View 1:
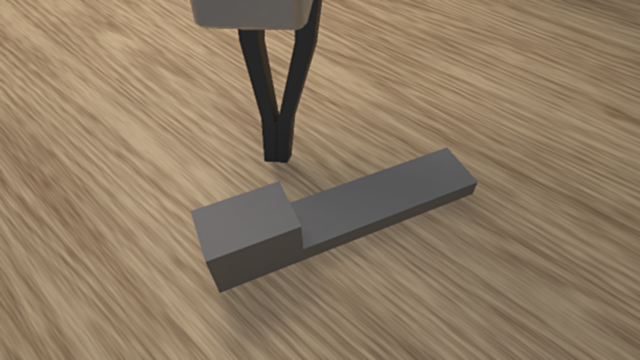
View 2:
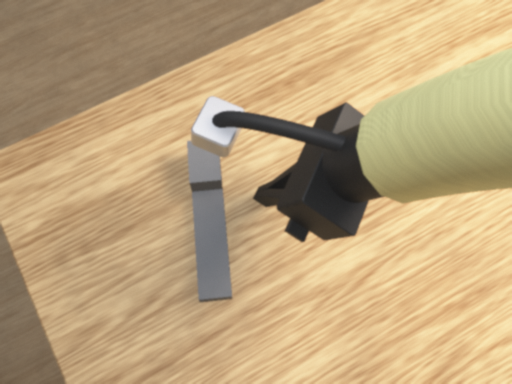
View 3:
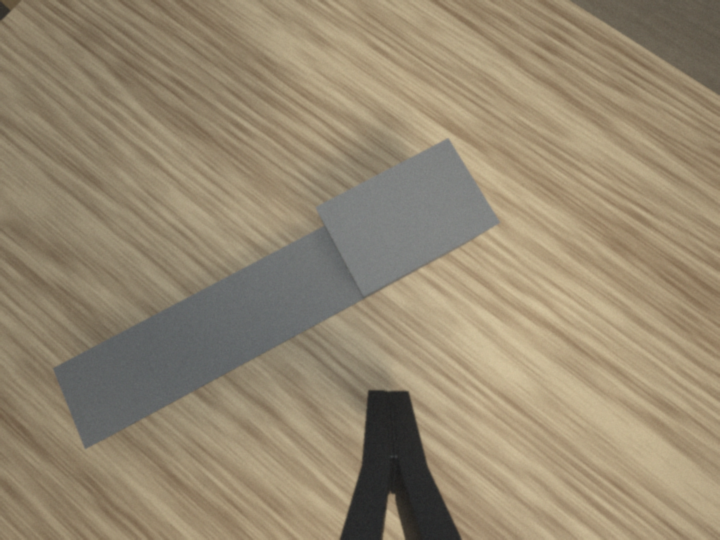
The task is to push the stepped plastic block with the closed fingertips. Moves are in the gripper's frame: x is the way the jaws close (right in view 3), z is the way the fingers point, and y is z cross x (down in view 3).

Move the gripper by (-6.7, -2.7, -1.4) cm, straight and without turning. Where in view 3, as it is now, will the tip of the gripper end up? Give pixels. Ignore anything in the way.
(182, 376)

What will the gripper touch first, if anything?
Nothing

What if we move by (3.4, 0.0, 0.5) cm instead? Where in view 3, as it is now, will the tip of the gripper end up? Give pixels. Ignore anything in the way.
(470, 399)
